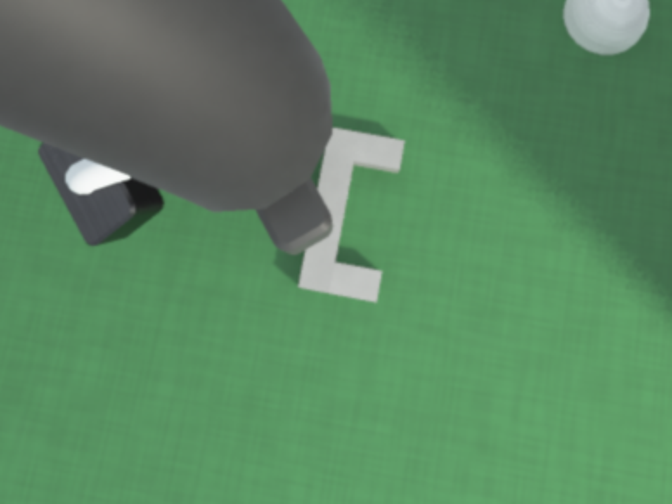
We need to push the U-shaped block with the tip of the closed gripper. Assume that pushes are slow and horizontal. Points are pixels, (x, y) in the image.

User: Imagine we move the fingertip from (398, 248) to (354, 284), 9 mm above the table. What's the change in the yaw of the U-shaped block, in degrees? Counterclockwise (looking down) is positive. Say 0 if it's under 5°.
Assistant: -18
